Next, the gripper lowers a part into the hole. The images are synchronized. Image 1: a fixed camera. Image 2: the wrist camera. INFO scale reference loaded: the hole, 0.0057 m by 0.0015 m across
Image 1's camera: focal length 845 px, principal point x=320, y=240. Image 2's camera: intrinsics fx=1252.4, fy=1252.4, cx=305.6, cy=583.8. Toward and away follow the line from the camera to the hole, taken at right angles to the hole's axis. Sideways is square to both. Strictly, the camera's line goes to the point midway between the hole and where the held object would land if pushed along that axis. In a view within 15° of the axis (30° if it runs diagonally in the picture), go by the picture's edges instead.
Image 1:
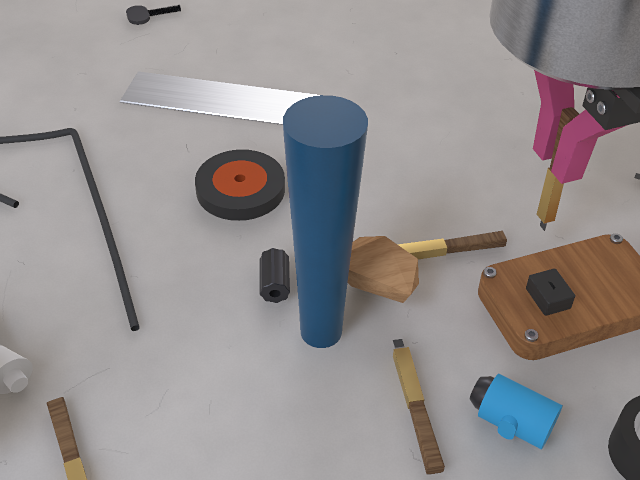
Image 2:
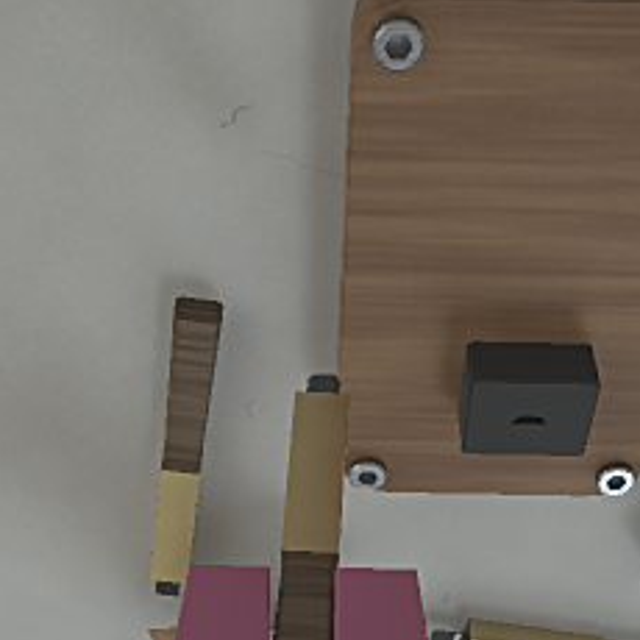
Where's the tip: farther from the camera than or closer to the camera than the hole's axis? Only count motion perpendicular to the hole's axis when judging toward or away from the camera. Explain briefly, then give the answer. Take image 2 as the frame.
Image 2: tip at x=324, y=376, hole at x=529, y=420
Image 1: tip at x=542, y=228, hole at x=552, y=285
Let g be the gap along the axis, d the offset away from image 2's camera, and s the offset to the right in image 2
s ≈ -28.9 mm
In image 2 it looks -11.0 mm out along the axis: 0.67 g + 0.74 d + 0.08 s = -11.0
In image 1 it looks 25.7 mm out along the axis: 0.69 g - 0.56 d - 0.45 s = 25.7
Solving: g = 5.1 mm, d = -16.4 mm
Answer: closer
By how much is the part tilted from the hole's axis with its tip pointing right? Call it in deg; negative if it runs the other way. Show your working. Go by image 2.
Tip at x=324, y=376
30 mm back along its center line: x=312, y=530
If it were straight, that would be at x=323, y=532
The difference has a component of 10.8 px left
At about 8.01 px/mm, that's 10.8 / 8.01 = 1.3 mm
Its back end leans asin(1.3 / 30) = 2° that way, so its tip points right
Answer: +2
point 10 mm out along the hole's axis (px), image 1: x=556, y=271
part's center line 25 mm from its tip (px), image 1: x=552, y=189
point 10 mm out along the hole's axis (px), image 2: x=536, y=466
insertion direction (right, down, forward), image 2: [0.01, -0.75, 0.66]
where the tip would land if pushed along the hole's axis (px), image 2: x=324, y=354
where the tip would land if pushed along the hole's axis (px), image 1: x=540, y=235
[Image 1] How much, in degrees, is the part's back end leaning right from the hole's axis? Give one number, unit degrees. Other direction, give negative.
-1
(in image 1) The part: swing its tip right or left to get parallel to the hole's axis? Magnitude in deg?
1° left
